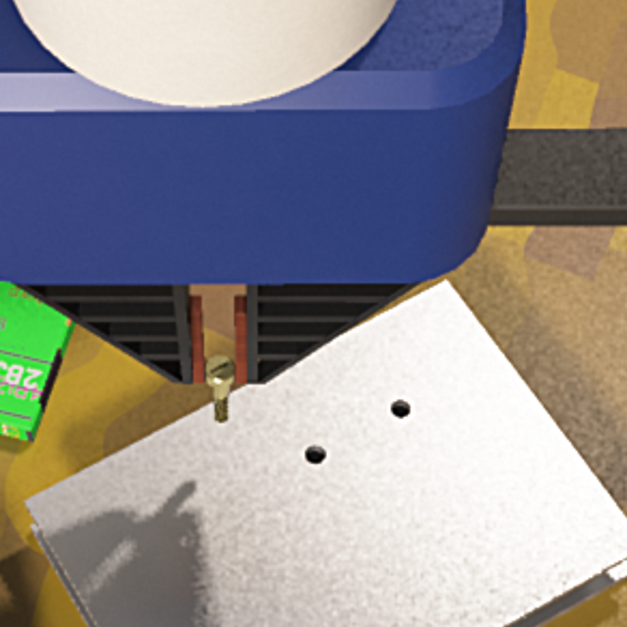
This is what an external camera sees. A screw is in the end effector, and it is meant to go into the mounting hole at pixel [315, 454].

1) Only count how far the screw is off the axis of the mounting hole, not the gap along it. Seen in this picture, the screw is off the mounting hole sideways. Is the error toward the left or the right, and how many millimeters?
Toward the left, 18.3 mm

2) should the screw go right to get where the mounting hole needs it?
yes
